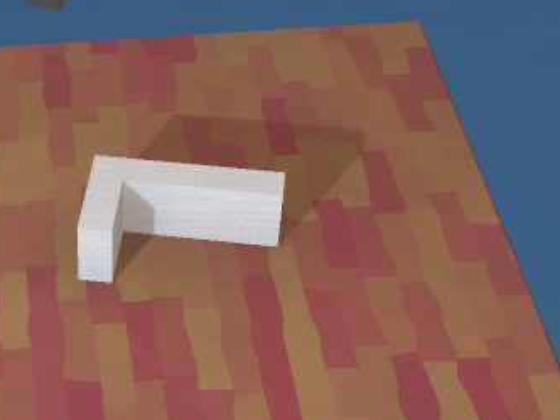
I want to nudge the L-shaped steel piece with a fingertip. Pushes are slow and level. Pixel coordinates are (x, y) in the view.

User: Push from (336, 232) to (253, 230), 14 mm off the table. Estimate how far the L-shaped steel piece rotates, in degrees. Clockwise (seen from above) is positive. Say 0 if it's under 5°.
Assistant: 0
